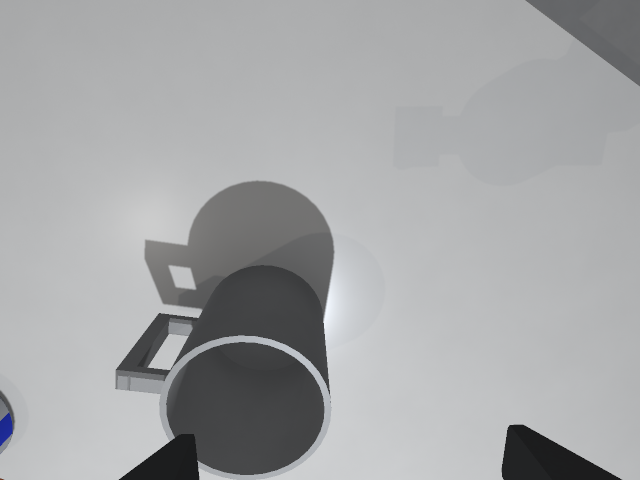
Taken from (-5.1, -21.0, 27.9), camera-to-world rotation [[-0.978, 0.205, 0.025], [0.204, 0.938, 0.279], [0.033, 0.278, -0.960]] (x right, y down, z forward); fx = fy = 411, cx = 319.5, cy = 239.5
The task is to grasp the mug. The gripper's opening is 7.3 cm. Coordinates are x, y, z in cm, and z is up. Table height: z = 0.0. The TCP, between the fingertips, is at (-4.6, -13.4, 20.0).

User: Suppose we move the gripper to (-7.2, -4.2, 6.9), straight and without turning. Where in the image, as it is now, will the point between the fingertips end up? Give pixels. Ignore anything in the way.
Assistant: (399, 397)

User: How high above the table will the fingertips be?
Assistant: 6.9 cm

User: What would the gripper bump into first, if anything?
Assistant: The mug
